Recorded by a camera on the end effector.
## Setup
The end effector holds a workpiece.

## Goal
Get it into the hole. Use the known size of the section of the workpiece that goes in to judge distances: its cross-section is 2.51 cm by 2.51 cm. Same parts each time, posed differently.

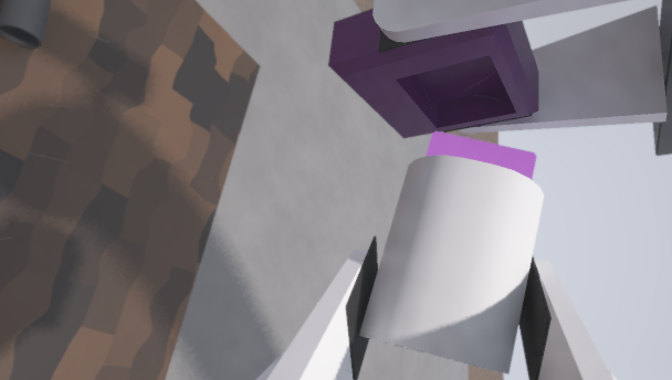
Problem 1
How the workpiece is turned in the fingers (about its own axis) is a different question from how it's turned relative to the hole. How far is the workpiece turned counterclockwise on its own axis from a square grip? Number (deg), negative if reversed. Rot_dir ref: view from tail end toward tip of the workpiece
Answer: -1
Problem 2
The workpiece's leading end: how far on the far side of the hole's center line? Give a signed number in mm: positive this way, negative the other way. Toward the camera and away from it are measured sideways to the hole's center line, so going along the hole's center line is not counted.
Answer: -0.1
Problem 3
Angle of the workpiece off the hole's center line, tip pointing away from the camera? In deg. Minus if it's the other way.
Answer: 2
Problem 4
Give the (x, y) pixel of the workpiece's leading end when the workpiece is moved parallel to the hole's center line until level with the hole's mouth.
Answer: [482, 97]

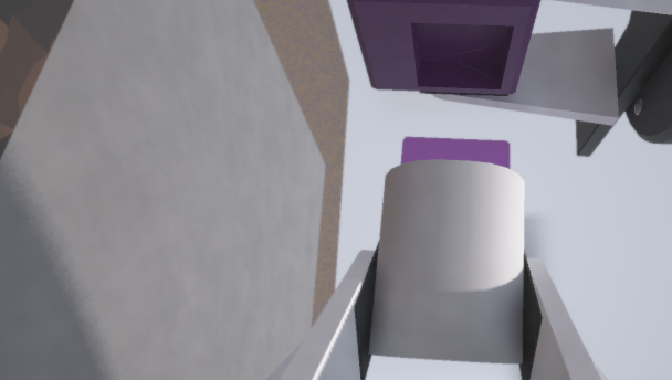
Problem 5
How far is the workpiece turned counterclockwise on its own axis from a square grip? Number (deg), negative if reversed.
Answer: 0
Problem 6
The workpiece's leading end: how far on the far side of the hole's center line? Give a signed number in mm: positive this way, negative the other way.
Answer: 0.0
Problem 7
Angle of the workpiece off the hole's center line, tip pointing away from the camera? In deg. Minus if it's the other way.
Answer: 0
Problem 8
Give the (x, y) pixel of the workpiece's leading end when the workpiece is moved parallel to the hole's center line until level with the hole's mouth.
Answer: [460, 59]

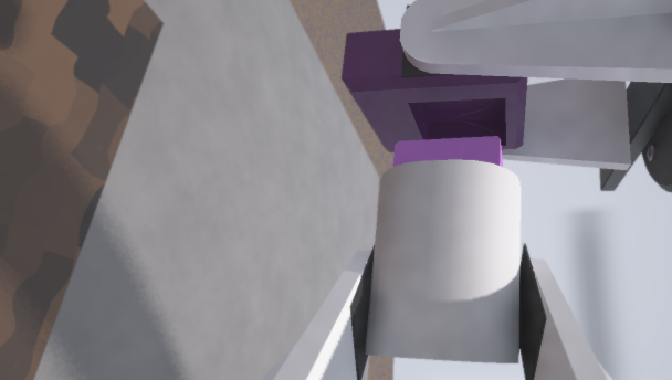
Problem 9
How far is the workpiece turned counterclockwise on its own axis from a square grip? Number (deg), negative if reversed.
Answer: 10
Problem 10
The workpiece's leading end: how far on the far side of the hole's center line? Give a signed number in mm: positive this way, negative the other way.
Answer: -8.6
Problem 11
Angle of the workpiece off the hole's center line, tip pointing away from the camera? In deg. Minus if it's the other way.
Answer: 1
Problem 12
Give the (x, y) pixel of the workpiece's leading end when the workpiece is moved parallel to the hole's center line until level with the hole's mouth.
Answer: [457, 109]

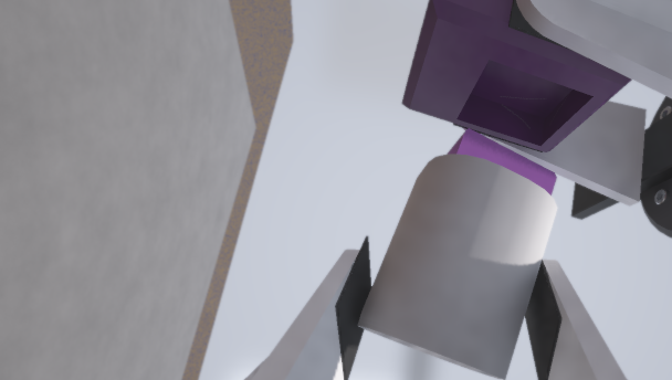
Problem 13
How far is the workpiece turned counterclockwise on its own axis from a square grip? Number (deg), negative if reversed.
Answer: -19
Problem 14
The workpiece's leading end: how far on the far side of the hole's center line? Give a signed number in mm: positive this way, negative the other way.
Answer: 7.7
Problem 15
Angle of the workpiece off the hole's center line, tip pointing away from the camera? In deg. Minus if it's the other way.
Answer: 2
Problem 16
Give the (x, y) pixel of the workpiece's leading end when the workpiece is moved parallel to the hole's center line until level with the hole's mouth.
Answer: [500, 123]

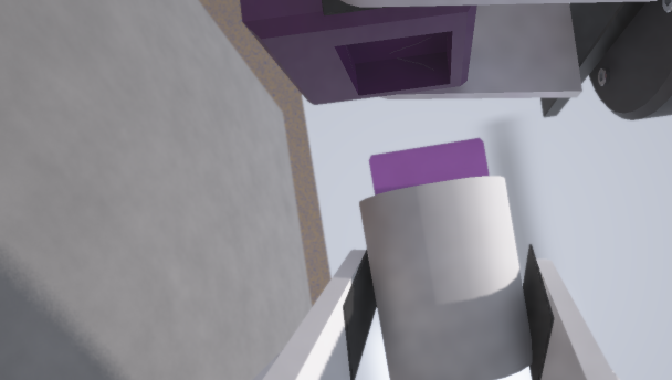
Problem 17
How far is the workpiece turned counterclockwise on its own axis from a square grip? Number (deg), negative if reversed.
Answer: -5
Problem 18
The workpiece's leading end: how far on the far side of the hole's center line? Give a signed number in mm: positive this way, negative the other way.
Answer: -0.1
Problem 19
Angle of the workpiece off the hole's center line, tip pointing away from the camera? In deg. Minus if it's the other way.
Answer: -3
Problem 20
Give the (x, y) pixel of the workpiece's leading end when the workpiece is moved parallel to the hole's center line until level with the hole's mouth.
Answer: [413, 65]

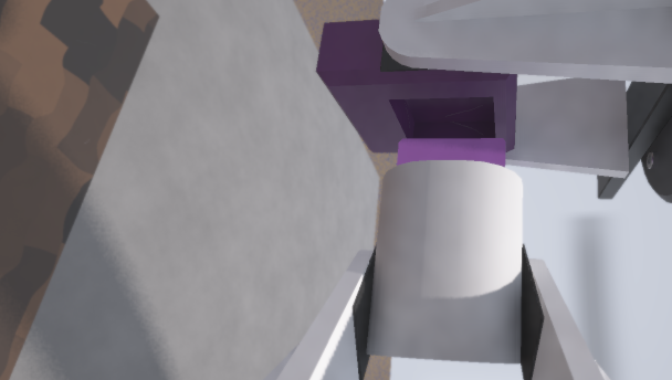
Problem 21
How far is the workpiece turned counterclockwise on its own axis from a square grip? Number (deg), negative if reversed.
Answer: 5
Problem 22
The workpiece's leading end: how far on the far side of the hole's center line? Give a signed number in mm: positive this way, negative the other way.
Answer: -1.1
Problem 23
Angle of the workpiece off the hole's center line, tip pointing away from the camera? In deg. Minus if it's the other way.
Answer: 0
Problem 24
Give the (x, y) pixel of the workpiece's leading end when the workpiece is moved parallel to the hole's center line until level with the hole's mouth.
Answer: [458, 125]

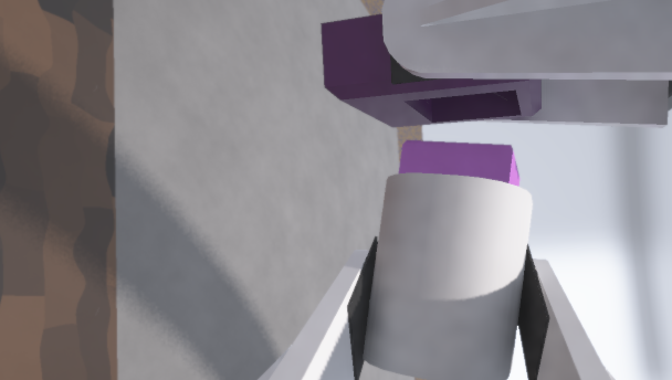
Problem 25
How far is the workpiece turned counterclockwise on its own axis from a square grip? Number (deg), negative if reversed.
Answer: 13
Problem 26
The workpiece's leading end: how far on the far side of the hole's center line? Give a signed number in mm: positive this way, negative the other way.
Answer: -4.2
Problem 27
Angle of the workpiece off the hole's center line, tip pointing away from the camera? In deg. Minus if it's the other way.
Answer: 9
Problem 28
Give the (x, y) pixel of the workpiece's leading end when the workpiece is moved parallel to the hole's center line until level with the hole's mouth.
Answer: [465, 104]

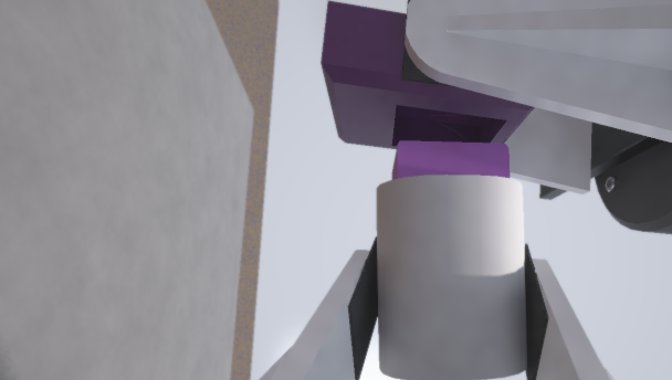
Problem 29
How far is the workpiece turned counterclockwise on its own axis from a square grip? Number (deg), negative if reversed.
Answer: -11
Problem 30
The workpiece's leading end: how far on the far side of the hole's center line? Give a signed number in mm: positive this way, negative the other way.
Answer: -2.9
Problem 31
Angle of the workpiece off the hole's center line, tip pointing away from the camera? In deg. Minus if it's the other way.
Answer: -4
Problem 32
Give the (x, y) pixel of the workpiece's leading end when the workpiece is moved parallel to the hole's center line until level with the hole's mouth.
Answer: [446, 130]
